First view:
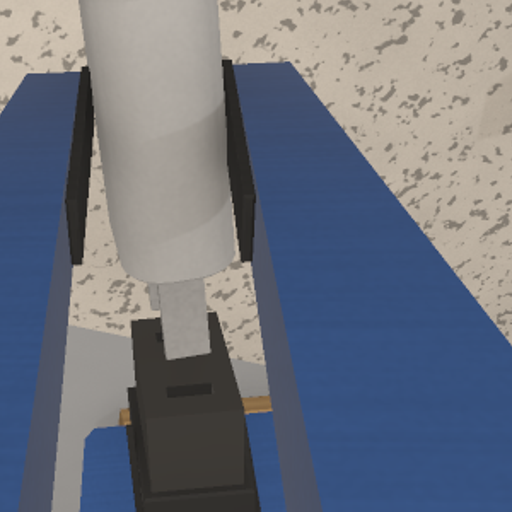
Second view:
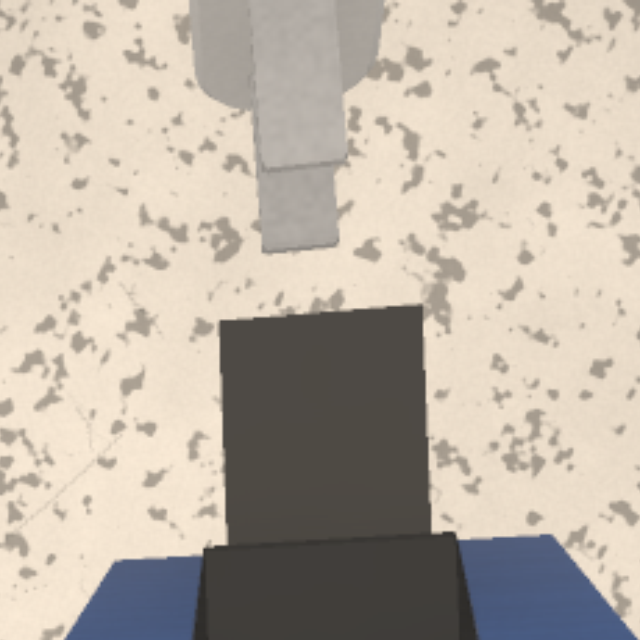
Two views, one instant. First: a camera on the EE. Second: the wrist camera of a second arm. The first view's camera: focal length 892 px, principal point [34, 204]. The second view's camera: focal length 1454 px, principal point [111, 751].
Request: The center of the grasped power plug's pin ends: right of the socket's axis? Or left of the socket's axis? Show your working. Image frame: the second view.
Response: Tip at [302, 209], socket at [321, 358]
Gap along the axis ≈ 10.6 mm
Pushed straight in, it lands at [307, 343]
Its miss has a component of 12.7 px left
Scale that way ≈ 12.76 px/mm
Offset = 12.7 / 12.76 = 1.0 mm
Answer: left
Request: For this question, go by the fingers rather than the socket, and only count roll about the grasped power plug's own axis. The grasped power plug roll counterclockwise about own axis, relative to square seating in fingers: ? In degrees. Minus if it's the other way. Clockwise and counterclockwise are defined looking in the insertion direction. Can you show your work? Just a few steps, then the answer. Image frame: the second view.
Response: Across its tip, its midline runs from [262, 214] to [343, 205]
Square in the fingers, that would run from [262, 217] to [343, 202]
So it's rolled about 9° counterclockwise
Answer: 9
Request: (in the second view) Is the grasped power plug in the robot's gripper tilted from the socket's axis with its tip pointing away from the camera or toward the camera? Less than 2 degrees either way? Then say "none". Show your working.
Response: Tip at [302, 209]
10 mm back along its center line: [293, 92]
If it were straight, that would be at [297, 84]
The difference has a component of 6.4 px away from the camera
At about 6.11 px/mm, that's 6.4 / 6.11 = 1.0 mm
Its rear end leans asin(1.0 / 10) = 6° that way, so its tip points toward the camera
Answer: toward
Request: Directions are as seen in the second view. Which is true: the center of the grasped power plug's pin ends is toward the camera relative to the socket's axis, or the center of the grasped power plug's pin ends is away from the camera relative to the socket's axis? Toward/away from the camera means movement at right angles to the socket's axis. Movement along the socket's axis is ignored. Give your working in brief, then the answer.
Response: The second view: tip at [302, 209], socket at [321, 358]
The first view: tip at [179, 329], socket at [183, 361]
Let g be the gap along the axis, d the offset away from the second view's camera, and s the offset to the right in the second view
s ≈ -1.0 mm
In the second view it looks 11.3 mm out along the axis: 0.96 g - 0.29 d = 11.3
In the first view it looks 4.7 mm out along the axis: 0.72 g + 0.68 d + 0.09 s = 4.7
Solving: g = 10.5 mm, d = -4.1 mm
Answer: toward
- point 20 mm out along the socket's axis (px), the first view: [179, 262]
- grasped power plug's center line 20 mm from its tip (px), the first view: [166, 213]
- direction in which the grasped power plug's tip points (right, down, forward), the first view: [0.16, 0.88, 0.45]
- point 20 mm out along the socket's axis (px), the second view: [311, 114]
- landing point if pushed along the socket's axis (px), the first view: [181, 380]
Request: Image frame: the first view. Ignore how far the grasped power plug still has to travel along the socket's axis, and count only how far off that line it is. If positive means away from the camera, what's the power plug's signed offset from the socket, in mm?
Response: -4.3 mm
